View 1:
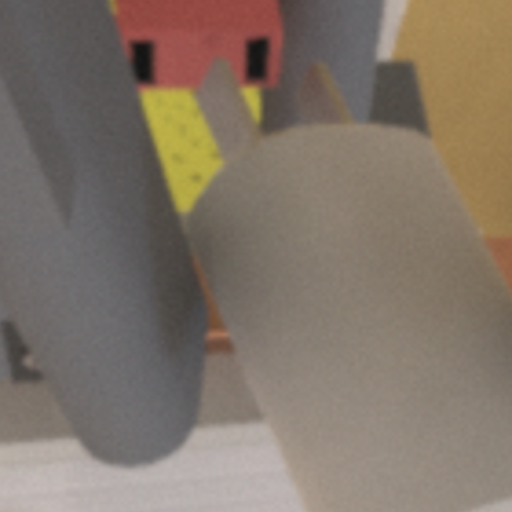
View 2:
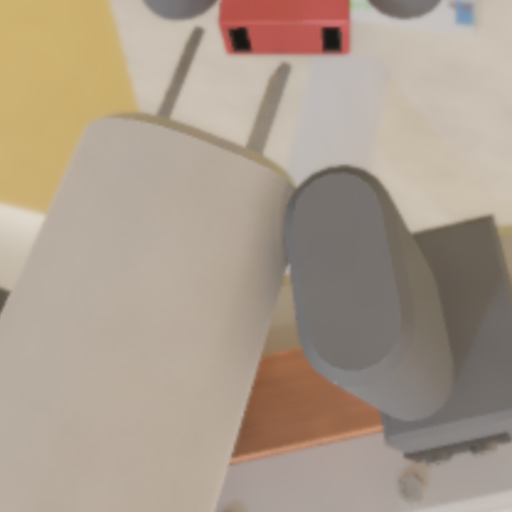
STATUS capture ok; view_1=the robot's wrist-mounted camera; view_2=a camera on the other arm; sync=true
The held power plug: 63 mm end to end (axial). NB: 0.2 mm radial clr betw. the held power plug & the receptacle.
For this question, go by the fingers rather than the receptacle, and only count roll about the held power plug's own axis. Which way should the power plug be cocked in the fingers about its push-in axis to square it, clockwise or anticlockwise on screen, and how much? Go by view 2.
anticlockwise, 33°
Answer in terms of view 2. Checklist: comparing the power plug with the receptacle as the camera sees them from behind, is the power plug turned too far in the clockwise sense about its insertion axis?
Yes
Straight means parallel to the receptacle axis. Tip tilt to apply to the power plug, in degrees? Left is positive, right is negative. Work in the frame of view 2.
+15°
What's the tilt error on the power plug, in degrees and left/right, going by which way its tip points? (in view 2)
15° right
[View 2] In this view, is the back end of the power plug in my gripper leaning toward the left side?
Yes
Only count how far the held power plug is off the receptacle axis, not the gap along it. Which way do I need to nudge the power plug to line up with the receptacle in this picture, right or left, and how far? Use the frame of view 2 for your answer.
Right, 6 mm
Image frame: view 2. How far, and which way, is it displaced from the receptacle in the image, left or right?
6 mm left
